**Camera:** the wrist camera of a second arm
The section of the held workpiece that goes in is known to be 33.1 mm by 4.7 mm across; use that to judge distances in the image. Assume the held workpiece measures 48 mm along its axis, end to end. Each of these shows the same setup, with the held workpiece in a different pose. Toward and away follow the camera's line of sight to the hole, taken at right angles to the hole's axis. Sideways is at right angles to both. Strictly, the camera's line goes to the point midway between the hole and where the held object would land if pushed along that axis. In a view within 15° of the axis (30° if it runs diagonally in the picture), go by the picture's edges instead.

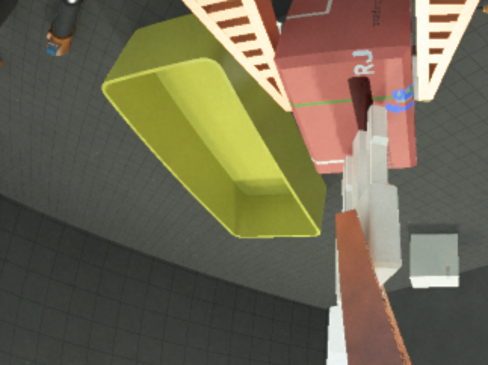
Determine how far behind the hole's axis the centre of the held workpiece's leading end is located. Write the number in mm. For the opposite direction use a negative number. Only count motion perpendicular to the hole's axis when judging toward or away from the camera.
+6.4
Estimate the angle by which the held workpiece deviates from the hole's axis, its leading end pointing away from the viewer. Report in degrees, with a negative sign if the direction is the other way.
-2
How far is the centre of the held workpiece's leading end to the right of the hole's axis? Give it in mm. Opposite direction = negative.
-0.5
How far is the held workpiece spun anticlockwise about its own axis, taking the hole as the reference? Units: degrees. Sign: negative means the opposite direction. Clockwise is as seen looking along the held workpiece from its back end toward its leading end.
-26
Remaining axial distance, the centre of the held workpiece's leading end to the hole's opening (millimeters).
1.9 mm

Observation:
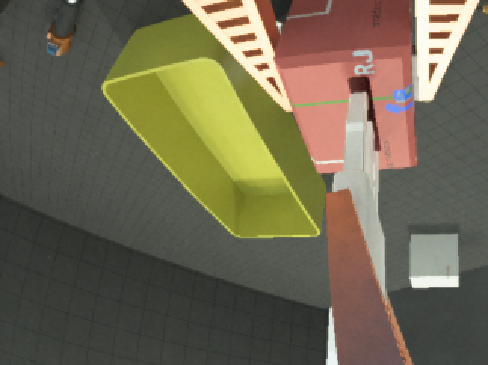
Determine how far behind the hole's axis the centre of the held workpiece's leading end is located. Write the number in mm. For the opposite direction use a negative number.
0.0
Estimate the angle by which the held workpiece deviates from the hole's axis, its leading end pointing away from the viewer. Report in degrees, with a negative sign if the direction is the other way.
0
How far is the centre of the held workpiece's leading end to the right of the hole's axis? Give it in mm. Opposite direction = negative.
0.0
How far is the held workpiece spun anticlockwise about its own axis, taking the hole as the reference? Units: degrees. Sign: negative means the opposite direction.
0
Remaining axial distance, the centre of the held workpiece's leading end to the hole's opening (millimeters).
3.8 mm

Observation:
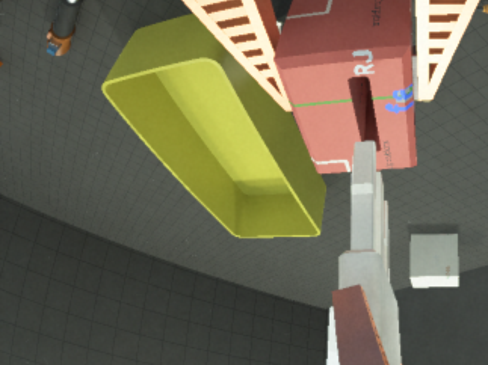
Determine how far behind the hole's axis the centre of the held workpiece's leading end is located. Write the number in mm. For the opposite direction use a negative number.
-7.9
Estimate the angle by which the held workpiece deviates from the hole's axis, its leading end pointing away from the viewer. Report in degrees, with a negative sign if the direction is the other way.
0
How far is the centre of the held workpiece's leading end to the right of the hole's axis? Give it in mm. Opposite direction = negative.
+2.6
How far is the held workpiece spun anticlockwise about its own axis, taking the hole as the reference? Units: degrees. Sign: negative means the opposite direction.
0
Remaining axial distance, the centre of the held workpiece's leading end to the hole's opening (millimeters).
26.5 mm

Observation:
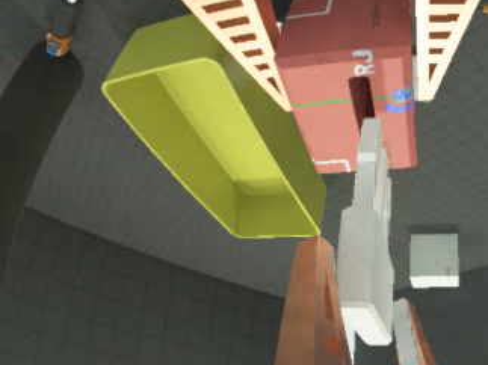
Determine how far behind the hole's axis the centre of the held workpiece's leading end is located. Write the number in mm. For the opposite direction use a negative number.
-1.7
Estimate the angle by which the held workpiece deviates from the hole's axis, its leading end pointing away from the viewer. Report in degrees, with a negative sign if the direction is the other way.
0
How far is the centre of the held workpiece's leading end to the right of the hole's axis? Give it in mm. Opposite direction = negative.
+4.2
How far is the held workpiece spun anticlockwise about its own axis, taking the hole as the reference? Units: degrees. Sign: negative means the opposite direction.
0
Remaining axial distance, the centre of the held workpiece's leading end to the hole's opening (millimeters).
14.5 mm

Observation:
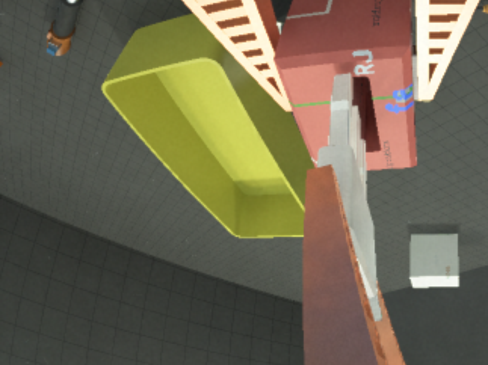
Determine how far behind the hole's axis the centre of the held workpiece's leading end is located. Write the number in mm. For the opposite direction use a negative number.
-4.8
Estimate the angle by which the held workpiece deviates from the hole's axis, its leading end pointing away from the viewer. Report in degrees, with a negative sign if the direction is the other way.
+3
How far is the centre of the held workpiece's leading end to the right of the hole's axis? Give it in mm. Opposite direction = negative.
-4.5
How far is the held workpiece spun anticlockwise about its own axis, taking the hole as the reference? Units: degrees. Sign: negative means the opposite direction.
0
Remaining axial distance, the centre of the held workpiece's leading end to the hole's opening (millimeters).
2.7 mm

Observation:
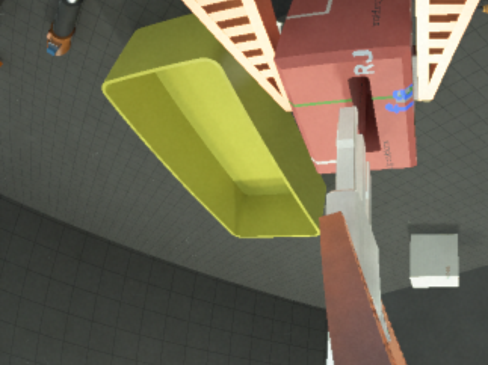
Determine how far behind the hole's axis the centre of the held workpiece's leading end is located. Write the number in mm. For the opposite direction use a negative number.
+2.2
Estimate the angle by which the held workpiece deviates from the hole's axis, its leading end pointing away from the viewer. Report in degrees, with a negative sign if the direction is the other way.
-1
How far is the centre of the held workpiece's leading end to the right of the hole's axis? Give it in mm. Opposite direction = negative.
-2.5
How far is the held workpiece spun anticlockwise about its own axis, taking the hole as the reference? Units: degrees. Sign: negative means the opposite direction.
0
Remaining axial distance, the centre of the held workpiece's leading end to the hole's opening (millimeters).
6.7 mm

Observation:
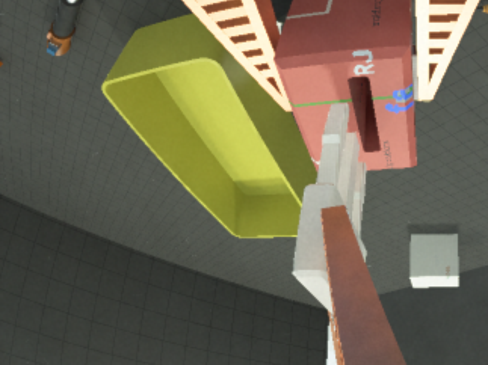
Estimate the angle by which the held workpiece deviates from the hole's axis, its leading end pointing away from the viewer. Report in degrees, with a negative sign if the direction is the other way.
0
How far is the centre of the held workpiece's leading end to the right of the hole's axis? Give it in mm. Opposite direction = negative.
-4.3
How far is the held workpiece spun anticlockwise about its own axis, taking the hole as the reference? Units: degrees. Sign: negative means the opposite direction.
+2
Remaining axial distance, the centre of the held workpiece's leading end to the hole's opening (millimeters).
7.5 mm

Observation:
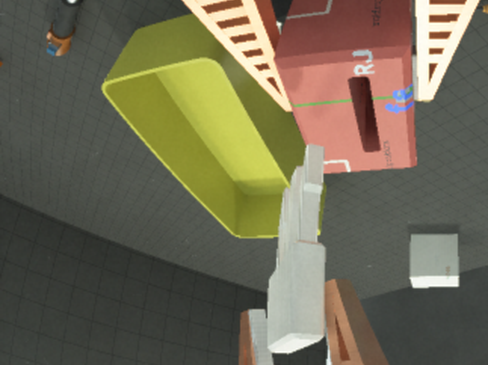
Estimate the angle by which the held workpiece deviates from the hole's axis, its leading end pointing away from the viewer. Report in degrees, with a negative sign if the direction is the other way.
-4
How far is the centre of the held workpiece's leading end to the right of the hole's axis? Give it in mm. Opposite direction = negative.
-17.1
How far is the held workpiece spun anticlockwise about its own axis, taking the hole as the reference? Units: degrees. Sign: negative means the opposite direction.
-31
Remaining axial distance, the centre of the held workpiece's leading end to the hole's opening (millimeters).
16.8 mm
